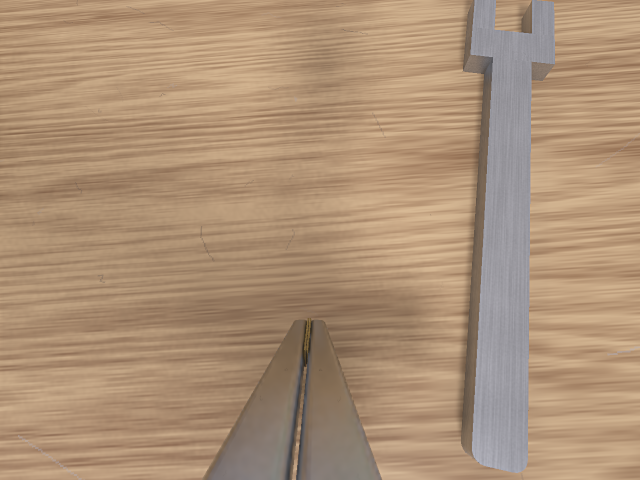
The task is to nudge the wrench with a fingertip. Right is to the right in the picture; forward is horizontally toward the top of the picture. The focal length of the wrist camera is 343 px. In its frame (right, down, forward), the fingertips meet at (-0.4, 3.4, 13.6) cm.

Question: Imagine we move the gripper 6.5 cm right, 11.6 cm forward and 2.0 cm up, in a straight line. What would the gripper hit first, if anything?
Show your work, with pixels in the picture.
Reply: Path of the gripper's tip: (309, 326) to (455, 51)
Height above the table: 0.5 cm to 2.5 cm
Nothing is in the way.
Answer: Nothing

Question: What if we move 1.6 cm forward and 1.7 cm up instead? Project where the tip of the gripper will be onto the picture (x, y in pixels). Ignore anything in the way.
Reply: (306, 277)
